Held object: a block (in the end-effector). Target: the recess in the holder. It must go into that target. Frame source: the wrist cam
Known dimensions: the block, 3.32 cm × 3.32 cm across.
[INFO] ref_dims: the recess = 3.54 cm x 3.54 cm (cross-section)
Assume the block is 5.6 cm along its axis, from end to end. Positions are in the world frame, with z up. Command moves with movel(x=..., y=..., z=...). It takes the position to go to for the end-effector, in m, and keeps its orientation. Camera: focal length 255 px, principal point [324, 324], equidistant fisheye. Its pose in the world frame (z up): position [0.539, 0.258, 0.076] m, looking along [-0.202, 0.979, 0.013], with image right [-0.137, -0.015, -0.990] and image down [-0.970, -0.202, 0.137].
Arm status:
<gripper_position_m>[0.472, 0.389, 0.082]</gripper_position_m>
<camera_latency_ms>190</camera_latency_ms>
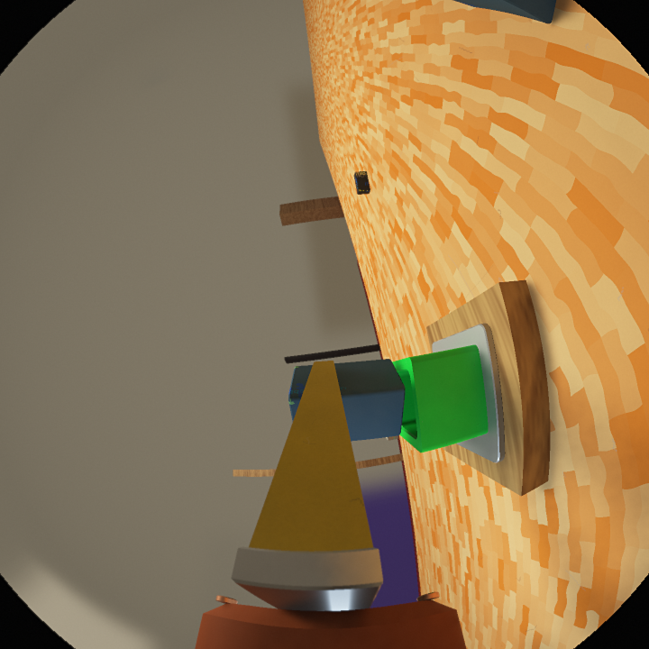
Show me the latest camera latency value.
190 ms
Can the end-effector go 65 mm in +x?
movel(x=0.537, y=0.389, z=0.082)
